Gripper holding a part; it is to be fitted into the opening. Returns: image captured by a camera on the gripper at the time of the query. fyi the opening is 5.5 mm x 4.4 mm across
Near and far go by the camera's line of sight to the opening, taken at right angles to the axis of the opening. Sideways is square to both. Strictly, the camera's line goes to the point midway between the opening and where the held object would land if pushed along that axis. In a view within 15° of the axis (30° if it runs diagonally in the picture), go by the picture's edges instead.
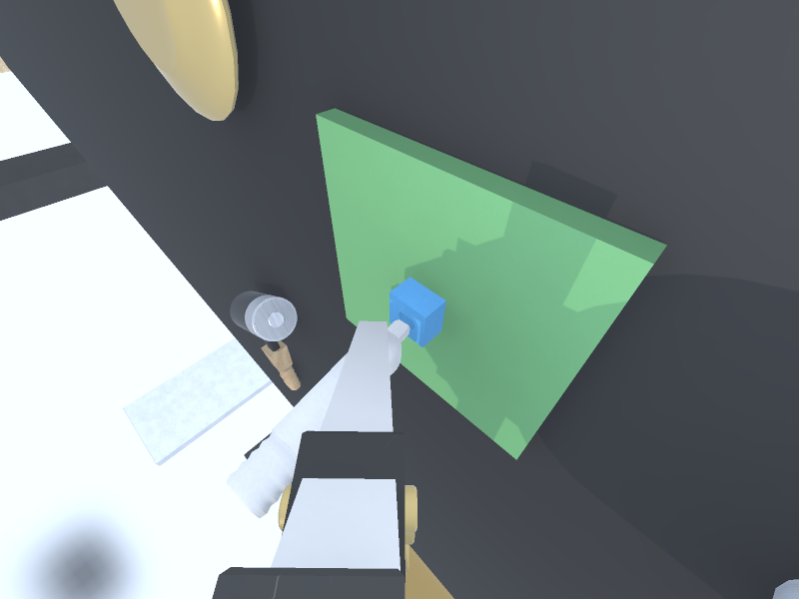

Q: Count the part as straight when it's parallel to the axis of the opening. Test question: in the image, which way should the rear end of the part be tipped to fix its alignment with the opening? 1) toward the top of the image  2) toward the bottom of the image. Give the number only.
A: 1
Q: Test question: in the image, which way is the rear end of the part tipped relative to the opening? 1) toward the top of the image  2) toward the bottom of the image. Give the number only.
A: 2
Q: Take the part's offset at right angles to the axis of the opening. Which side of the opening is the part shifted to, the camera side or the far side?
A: The far side, 1.4 mm.
